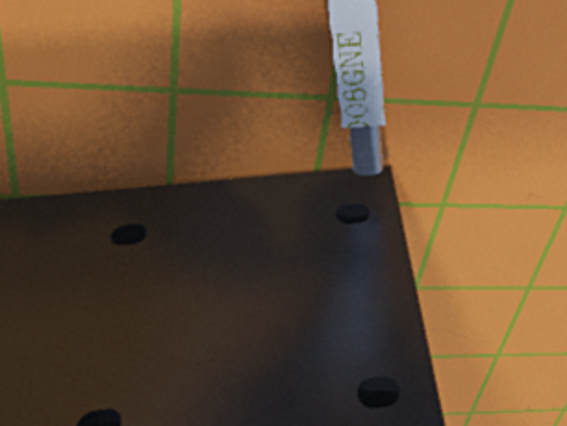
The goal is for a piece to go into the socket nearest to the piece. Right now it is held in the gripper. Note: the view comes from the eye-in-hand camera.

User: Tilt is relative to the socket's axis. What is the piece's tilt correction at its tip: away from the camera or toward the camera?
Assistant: The tip needs 2° away from the camera.
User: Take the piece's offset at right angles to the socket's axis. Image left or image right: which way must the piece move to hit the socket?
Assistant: Image left
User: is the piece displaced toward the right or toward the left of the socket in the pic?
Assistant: toward the right
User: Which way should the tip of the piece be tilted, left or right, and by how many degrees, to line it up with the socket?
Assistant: Left, 4 degrees
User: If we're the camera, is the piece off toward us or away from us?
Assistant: away from us
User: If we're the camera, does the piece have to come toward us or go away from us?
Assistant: toward us
